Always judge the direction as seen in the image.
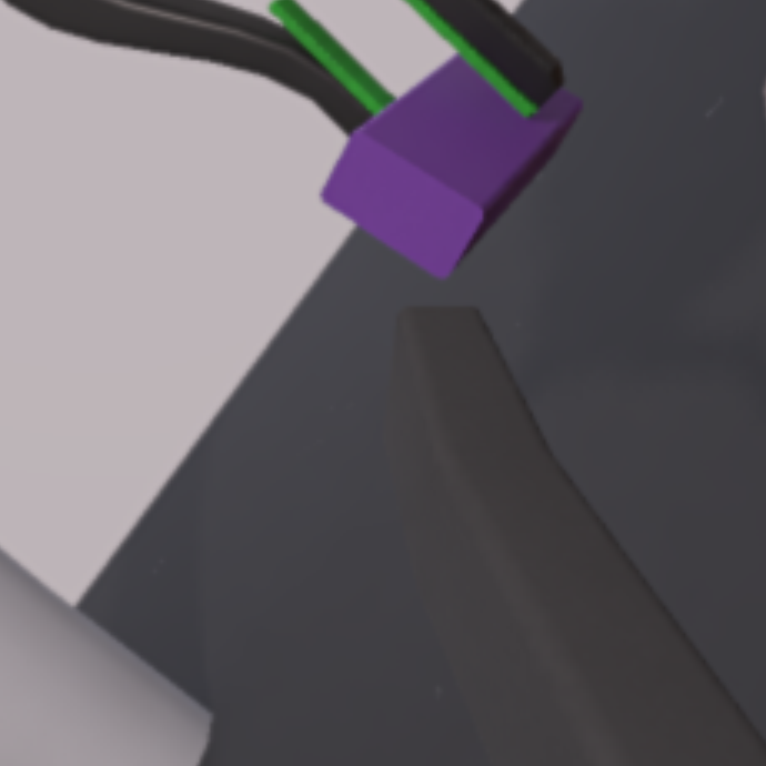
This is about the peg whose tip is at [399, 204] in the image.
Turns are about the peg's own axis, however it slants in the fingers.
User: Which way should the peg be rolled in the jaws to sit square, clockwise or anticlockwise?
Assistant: clockwise

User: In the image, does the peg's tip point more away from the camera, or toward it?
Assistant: toward

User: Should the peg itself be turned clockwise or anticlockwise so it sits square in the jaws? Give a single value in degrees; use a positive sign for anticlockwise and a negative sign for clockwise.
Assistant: -13.9
